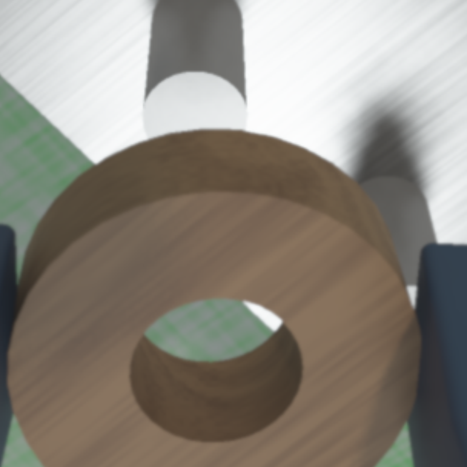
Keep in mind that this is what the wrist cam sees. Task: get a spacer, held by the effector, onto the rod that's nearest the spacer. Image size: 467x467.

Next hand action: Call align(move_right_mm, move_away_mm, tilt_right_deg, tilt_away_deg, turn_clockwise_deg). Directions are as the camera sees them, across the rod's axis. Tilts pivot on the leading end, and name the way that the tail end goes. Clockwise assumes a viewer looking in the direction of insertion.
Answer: align(-1.7, 2.6, -3, 2, 0)

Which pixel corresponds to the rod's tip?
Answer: [195, 118]

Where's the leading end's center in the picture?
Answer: [210, 295]

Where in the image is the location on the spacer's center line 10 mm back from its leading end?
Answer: [216, 372]

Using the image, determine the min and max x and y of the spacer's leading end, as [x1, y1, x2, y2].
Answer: [19, 127, 399, 447]

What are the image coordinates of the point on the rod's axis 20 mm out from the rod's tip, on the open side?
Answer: [192, 226]

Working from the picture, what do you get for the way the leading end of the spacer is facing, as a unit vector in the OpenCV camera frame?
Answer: [-0.05, -0.33, 0.94]

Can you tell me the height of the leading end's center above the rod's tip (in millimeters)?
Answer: 33.7

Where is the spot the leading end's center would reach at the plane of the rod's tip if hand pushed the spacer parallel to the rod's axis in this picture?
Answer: [210, 98]

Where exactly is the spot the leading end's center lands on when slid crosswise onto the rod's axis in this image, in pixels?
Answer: [190, 319]

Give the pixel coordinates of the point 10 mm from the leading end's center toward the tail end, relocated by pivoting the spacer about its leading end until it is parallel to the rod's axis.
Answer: [210, 375]
